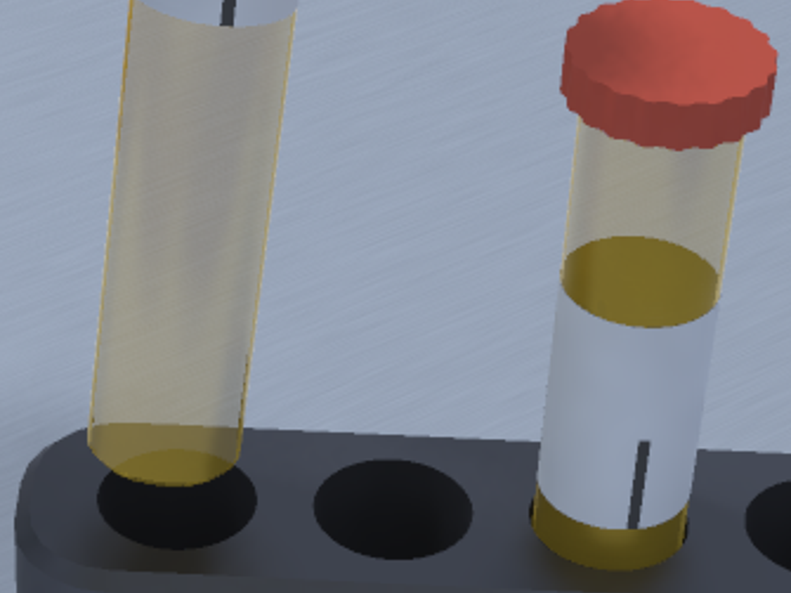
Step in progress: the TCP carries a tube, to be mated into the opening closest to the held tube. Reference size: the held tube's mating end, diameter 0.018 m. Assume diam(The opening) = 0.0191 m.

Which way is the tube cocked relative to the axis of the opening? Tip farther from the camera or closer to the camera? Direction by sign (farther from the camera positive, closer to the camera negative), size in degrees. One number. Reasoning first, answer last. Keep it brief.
Tip at (163, 449)
50 mm back along its center line: (207, 54)
If it were straight, that would be at (166, 79)
The difference has a component of 30.4 px farther from the camera
At about 4.78 px/mm, that's 30.4 / 4.78 = 6.4 mm
Its rear end leans asin(6.4 / 50) = 7° that way, so its tip points closer to the camera
Answer: -7
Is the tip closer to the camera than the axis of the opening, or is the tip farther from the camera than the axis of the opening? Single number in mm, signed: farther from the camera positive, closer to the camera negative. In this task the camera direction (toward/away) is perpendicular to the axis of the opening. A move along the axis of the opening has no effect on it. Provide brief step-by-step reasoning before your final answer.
Tip at (163, 449), opening at (177, 498)
Gap along the axis ≈ 7.7 mm
Pushed straight in, it lands at (162, 500)
Its miss has a component of 2.4 px closer to the camera
Scale that way ≈ 5.3 px/mm
Offset = 2.4 / 5.3 = 0.5 mm
Answer: -0.5
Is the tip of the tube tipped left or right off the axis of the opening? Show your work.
Tip at (163, 449)
50 mm back along its center line: (207, 54)
If it were straight, that would be at (166, 79)
The difference has a component of 41.2 px right
At about 9.33 px/mm, that's 41.2 / 9.33 = 4.4 mm
Its rear end leans asin(4.4 / 50) = 5° that way, so its tip points left
Answer: Left
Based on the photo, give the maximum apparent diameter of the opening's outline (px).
160
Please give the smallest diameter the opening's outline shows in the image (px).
100
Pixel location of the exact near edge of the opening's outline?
(176, 549)
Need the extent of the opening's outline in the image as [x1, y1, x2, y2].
[97, 449, 256, 549]
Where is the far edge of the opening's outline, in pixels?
(177, 449)
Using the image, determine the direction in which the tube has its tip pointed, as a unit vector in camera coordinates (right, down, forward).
[-0.12, 0.85, 0.51]
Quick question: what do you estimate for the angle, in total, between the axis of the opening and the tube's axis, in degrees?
9
